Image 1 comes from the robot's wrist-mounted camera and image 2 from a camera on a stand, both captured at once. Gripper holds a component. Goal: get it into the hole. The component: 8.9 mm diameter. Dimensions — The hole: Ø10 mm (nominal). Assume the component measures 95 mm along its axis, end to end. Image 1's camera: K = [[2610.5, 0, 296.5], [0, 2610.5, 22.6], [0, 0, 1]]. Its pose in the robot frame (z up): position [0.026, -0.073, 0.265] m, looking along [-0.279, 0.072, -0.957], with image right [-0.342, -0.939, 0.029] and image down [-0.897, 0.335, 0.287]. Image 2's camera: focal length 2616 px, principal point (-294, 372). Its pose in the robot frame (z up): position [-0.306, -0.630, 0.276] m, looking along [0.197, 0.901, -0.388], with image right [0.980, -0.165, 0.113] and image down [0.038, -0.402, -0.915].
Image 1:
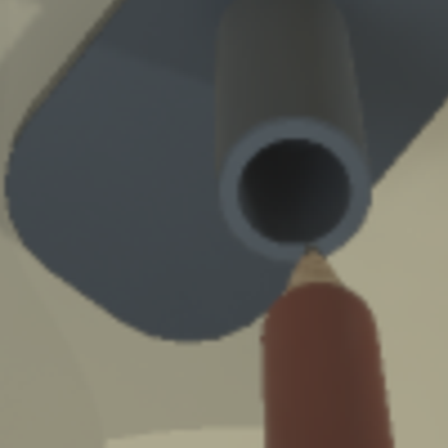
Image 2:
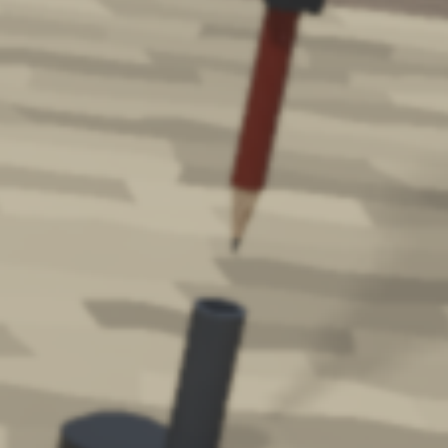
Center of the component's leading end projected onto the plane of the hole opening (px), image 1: (305, 186)
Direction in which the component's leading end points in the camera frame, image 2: [-0.11, 0.91, 0.39]
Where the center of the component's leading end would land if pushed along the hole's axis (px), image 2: (222, 307)
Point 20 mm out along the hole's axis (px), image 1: (301, 279)
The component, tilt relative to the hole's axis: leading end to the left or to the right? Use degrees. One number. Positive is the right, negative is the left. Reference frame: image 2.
0
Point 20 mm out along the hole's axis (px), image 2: (235, 231)
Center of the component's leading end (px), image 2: (233, 253)
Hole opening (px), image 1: (294, 191)
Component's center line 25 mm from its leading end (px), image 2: (252, 159)
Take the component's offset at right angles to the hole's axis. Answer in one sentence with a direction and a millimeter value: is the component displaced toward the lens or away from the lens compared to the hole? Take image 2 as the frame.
It is displaced 1 mm toward the lens.
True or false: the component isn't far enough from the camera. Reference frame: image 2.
True
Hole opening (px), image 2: (220, 306)
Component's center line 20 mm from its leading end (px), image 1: (320, 347)
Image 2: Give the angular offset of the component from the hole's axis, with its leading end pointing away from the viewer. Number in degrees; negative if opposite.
0
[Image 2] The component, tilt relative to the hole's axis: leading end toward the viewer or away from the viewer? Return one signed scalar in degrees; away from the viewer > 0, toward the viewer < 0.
0
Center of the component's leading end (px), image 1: (311, 248)
